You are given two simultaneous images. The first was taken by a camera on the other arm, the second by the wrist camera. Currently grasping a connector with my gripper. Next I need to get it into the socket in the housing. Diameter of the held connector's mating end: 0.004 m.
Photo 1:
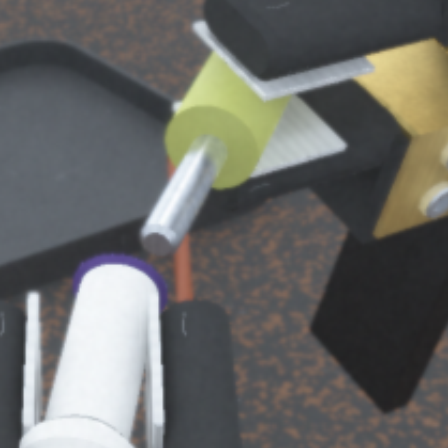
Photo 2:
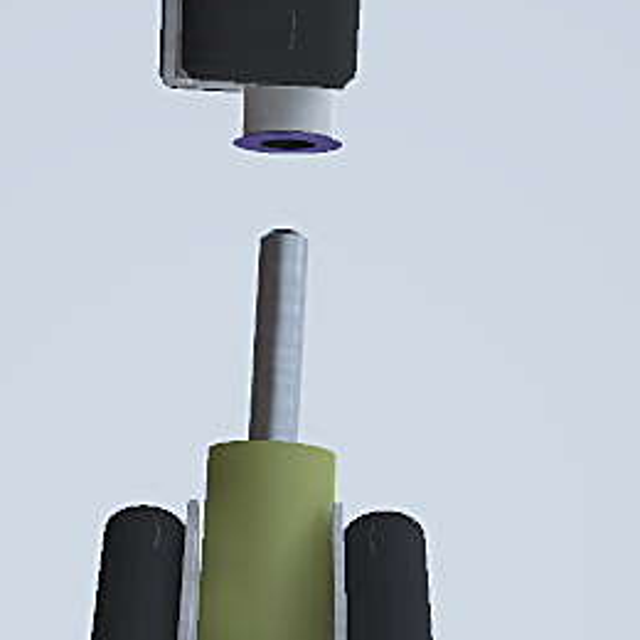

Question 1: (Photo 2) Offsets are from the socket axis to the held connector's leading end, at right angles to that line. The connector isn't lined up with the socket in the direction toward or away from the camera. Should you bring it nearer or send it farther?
Farther
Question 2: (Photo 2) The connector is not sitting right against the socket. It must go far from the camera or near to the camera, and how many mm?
Far from the camera, by 2.5 mm.
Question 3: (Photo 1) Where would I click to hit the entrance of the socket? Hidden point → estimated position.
(119, 290)
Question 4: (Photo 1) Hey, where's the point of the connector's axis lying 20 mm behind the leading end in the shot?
(216, 138)
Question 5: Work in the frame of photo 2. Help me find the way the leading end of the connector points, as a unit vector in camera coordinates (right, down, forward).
[0.06, -0.99, 0.11]
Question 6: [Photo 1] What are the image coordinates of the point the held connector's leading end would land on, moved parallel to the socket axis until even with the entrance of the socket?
(145, 297)
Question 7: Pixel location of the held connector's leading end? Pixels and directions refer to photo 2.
(284, 234)
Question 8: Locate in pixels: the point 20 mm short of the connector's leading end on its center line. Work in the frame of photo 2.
(270, 477)
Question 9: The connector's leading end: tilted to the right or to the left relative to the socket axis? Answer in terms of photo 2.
Right
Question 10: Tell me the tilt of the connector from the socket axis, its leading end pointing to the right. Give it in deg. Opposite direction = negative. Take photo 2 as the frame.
2
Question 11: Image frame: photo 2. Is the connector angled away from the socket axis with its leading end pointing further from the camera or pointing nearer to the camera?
Further
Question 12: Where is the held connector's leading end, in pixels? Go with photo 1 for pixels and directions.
(157, 244)
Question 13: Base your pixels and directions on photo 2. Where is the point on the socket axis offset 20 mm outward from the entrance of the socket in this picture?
(281, 388)
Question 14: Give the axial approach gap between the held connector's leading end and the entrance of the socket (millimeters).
7.6 mm
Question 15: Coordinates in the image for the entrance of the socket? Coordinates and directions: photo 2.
(287, 143)
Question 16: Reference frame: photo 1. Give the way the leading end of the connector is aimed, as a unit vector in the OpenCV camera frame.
[-0.35, 0.62, -0.71]
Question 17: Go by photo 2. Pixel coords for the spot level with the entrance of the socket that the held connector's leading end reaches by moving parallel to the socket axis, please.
(286, 138)
